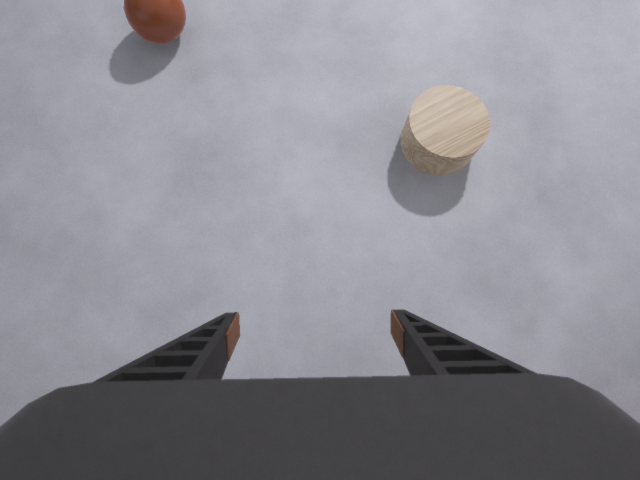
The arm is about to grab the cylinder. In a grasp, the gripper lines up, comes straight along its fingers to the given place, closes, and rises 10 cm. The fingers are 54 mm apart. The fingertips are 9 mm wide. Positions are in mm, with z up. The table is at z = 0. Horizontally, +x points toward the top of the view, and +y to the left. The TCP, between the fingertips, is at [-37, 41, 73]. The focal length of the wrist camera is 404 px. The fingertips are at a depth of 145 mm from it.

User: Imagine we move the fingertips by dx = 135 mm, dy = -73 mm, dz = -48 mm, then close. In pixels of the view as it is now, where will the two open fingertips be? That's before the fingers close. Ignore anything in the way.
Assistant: [398, 81] and [494, 80]

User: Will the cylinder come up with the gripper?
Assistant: No.
